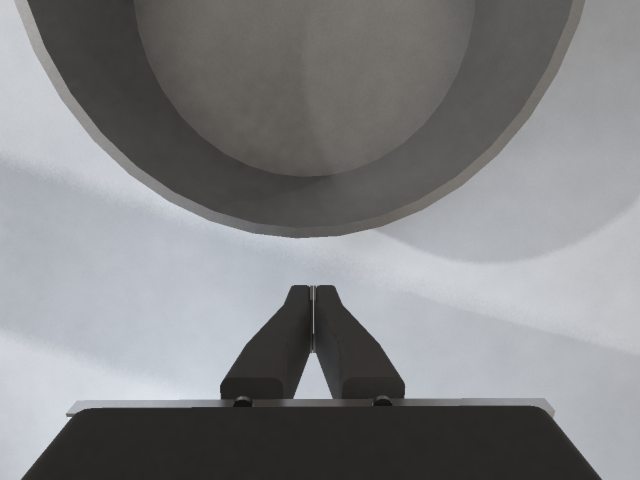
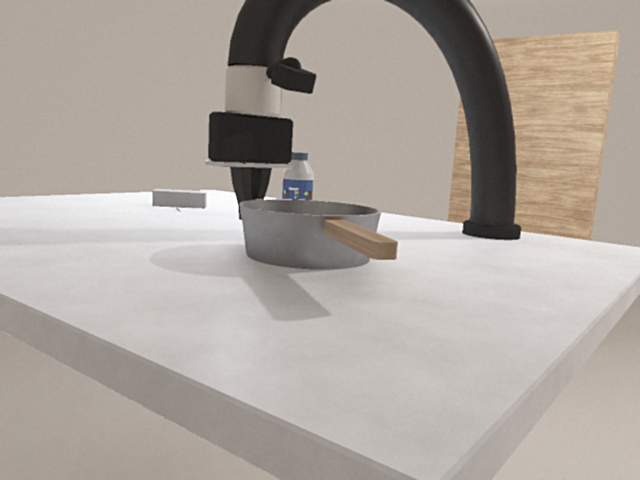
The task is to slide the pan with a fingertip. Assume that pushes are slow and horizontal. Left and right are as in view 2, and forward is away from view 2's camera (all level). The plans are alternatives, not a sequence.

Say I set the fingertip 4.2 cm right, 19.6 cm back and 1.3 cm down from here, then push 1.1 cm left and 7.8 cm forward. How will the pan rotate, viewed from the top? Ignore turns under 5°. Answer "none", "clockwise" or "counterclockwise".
clockwise

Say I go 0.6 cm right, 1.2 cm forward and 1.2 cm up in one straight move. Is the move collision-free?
Yes.

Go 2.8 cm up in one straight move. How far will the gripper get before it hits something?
All the way

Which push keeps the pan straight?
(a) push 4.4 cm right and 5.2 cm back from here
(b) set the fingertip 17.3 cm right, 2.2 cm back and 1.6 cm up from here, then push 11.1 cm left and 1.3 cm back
(a)
